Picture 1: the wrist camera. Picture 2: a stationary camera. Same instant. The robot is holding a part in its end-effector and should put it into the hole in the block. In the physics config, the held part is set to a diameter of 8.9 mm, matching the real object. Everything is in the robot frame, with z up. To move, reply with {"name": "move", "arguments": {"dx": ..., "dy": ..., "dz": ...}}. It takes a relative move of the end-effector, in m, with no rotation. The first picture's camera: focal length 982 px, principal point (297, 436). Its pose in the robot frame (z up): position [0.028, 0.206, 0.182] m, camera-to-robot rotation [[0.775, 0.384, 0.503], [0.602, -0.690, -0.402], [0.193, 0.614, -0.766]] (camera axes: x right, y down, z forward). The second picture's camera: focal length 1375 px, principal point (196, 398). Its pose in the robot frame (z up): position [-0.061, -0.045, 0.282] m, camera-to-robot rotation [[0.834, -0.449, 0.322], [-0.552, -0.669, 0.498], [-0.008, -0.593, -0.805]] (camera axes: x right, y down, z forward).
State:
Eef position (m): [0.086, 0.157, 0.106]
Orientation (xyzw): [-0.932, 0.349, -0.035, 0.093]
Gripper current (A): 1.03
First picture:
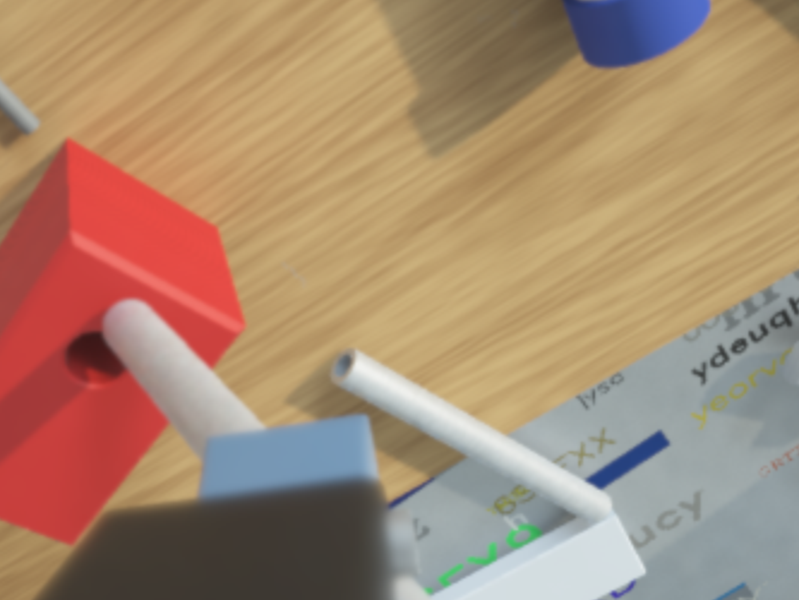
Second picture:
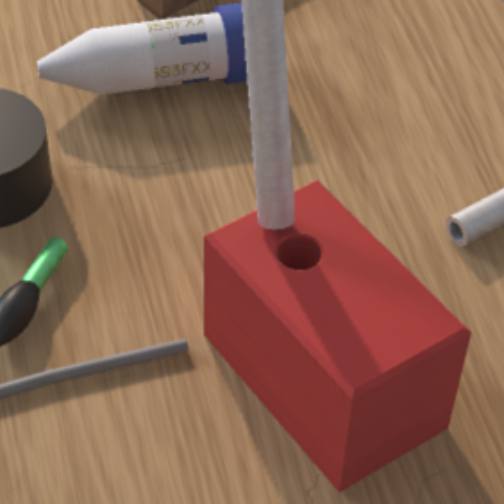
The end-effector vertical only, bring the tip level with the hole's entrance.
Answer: {"name": "move", "arguments": {"dx": 0.000, "dy": 0.000, "dz": -0.002}}
